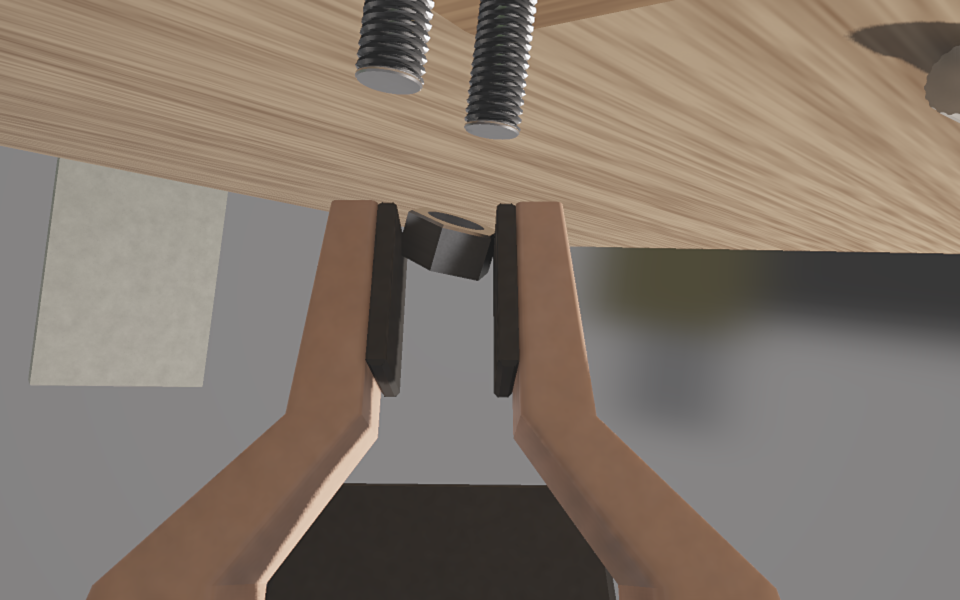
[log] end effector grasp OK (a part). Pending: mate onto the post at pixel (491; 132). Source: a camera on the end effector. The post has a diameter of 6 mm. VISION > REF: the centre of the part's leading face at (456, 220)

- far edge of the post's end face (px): (489, 139)
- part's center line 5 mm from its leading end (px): (444, 262)
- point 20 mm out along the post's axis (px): (466, 324)
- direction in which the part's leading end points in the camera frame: [0.29, -0.92, -0.25]
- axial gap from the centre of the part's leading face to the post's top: 8.8 mm
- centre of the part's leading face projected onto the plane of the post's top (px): (466, 142)

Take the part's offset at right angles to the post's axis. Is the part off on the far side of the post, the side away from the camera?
Yes

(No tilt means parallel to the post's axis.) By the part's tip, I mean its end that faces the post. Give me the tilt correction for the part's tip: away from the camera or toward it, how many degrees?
Away from the camera, 15.4°

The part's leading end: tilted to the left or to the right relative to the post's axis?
right

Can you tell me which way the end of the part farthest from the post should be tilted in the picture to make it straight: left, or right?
Right
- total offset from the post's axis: 6.2 mm
